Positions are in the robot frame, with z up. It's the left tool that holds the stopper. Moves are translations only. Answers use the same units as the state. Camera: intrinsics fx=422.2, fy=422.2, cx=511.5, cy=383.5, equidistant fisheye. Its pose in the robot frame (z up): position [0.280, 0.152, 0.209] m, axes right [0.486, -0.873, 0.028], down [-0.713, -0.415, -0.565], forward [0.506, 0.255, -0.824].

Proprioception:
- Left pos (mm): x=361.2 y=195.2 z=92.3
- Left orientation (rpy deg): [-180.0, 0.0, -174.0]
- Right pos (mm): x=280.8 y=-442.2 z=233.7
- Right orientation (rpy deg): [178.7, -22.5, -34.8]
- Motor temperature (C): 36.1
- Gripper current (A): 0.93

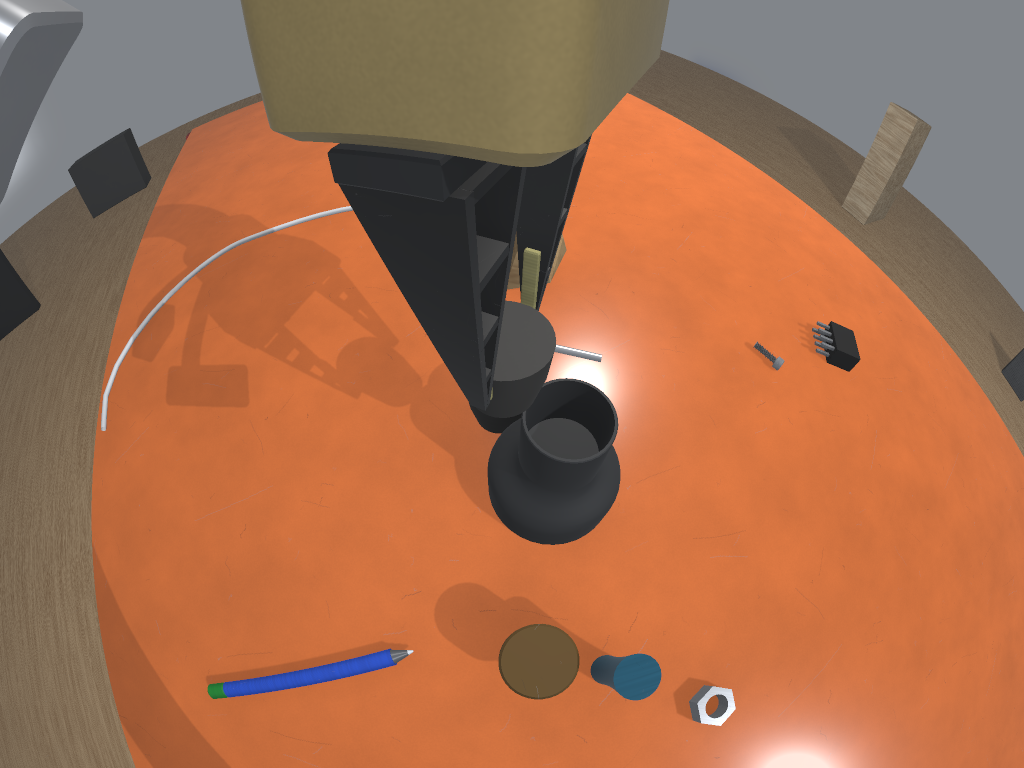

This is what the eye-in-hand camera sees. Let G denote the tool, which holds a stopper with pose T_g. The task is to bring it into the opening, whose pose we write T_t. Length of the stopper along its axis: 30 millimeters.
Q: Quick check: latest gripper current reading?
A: 0.93 A
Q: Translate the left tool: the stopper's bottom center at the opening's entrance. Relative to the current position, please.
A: x=1.2 y=-29.3 z=-0.1
